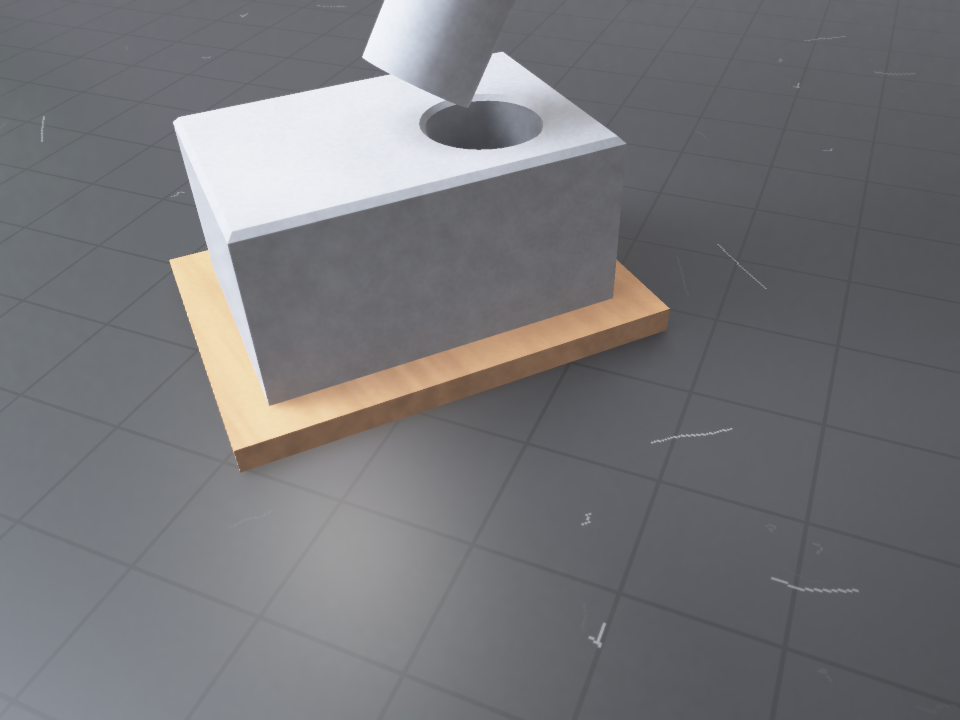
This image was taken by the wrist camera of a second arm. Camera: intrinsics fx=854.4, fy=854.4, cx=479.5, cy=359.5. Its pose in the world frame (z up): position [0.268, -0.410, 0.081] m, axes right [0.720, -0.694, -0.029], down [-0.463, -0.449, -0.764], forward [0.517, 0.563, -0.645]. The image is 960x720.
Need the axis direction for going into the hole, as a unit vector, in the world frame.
[0.00, 0.00, -1.00]
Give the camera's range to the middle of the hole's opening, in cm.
13.3 cm
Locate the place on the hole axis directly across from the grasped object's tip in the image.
(482, 71)
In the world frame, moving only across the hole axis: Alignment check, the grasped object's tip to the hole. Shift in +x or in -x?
+x
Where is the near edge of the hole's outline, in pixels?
(487, 146)
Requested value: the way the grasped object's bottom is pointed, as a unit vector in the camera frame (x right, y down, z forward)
[-0.42, 0.85, 0.32]
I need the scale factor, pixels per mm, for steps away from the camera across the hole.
2.9
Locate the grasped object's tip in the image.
(416, 82)
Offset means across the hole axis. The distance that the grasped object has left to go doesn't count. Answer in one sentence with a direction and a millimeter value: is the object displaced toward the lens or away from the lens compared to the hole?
It is displaced 2.7 mm toward the lens.
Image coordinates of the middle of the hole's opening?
(483, 120)
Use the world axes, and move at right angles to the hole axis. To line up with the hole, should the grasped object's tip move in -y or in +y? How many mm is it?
-y, 4.3 mm
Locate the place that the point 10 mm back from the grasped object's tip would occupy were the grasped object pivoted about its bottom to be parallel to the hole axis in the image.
(410, 9)
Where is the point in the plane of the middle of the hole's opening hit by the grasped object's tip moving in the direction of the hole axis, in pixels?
(420, 131)
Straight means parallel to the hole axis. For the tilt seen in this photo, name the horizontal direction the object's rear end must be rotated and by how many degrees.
Left, 28°
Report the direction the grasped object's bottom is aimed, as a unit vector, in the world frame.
[-0.53, 0.09, -0.84]
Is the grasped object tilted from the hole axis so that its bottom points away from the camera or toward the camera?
Toward
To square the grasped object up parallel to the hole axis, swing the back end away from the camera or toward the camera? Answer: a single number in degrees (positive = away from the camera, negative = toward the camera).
-19
